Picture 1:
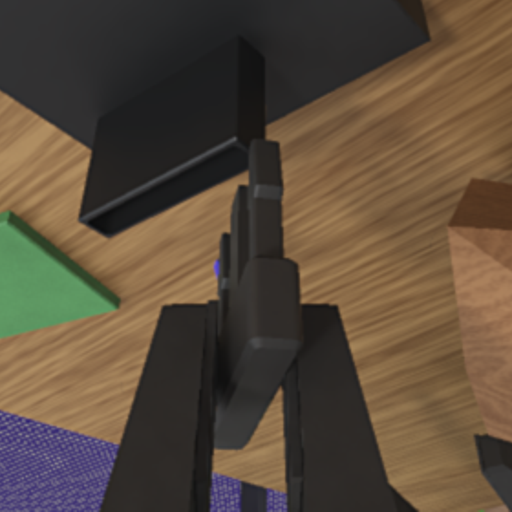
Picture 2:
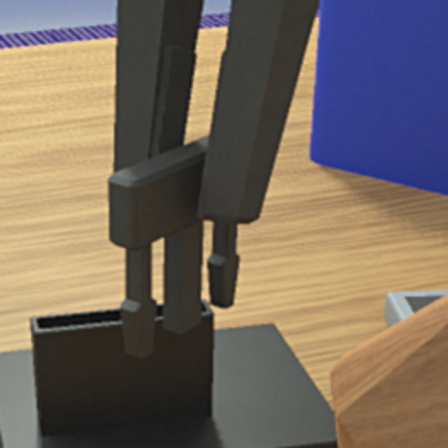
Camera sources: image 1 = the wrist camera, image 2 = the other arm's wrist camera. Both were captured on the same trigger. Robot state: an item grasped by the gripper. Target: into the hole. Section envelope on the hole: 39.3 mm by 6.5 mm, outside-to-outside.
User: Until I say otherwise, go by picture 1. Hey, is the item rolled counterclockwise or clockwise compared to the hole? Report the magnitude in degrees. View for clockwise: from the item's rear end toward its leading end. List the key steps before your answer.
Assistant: Across its leading end, its midline runs from (234,194) to (260,197)
Matched to the hole, that would run from (239,189) to (255,201)
So it's rolled about 39° counterclockwise
=> 39° counterclockwise

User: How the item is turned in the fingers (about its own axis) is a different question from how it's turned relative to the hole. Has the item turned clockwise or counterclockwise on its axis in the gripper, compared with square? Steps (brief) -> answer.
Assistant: Across its leading end, its midline runs from (234,194) to (260,197)
Square in the fingers, that would run from (234,195) to (260,195)
So it's rolled about 11° clockwise
=> clockwise

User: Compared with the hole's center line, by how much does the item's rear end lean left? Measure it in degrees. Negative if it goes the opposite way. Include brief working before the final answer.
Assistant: Leading end at (247,195)
30 mm back along its center line: (247,347)
If it were straight, that would be at (245,347)
The difference has a component of 2.2 px right
At about 6.11 px/mm, that's 2.2 / 6.11 = 0.4 mm
Its rear end leans asin(0.4 / 30) = 1° that way, so its leading end points left
=> -1
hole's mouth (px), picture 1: (167,193)
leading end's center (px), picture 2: (181,327)
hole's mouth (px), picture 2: (122,315)
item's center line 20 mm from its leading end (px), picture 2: (183,242)
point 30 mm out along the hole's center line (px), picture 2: (118,186)
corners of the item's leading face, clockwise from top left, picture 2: (124,351), (217,298), (235,304), (142,358)
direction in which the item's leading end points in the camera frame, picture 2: [0.01, 0.82, 0.57]
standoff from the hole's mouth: 0.3 mm
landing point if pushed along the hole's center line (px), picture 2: (181,328)
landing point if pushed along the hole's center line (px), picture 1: (247,194)
